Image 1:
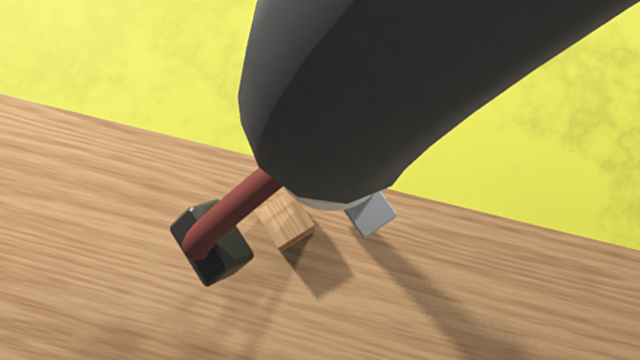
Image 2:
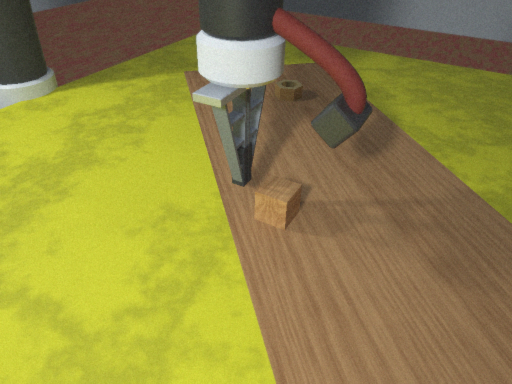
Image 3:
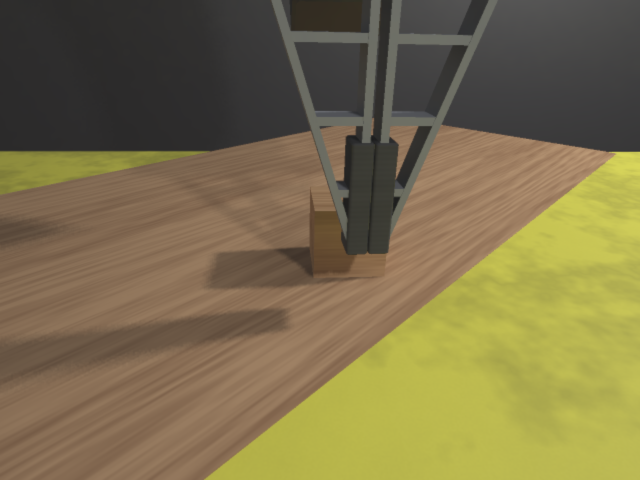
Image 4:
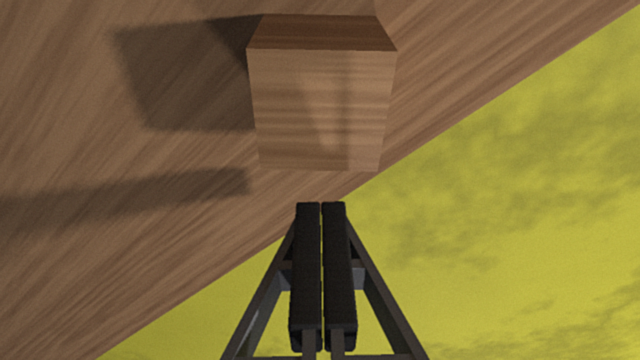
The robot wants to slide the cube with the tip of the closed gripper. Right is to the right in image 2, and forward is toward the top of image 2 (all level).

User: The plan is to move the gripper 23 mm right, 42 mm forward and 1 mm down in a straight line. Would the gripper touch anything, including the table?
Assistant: No.
